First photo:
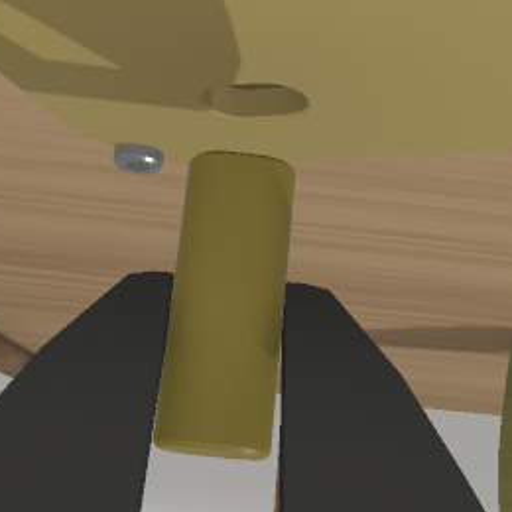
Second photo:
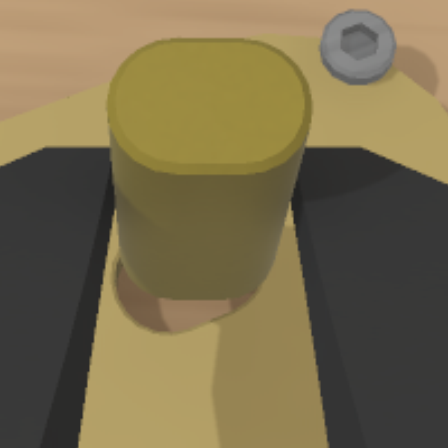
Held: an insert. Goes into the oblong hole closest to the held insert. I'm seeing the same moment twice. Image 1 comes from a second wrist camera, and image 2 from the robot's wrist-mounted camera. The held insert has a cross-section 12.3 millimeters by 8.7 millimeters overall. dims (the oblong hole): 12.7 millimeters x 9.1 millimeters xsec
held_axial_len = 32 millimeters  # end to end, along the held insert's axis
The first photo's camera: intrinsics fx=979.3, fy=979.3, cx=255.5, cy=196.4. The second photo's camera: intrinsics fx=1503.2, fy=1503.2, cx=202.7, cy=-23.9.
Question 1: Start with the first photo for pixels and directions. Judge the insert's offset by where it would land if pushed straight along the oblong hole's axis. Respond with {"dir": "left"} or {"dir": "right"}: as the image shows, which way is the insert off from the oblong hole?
{"dir": "left"}

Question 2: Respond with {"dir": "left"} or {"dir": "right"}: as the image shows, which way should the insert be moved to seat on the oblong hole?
{"dir": "right"}

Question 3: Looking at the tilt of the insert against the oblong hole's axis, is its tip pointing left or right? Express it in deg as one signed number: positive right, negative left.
1

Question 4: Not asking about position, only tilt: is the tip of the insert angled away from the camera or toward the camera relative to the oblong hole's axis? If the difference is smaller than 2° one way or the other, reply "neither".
neither

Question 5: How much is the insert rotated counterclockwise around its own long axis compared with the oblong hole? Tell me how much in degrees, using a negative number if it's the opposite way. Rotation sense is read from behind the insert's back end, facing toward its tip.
-22

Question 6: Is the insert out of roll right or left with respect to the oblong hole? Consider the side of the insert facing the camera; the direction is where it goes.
Right
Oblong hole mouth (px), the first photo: [254, 102]
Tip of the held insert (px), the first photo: [243, 165]
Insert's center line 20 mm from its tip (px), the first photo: [223, 337]
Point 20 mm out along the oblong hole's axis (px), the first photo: [238, 266]
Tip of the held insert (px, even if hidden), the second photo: [197, 246]
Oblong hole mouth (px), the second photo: [189, 268]
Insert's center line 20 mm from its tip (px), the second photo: [204, 166]
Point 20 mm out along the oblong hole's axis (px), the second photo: [190, 192]
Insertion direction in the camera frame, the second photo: [-0.01, 0.45, 0.90]
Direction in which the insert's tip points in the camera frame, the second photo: [-0.03, 0.43, 0.90]
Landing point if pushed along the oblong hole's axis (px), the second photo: [196, 274]
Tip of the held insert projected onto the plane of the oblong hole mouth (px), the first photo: [249, 100]
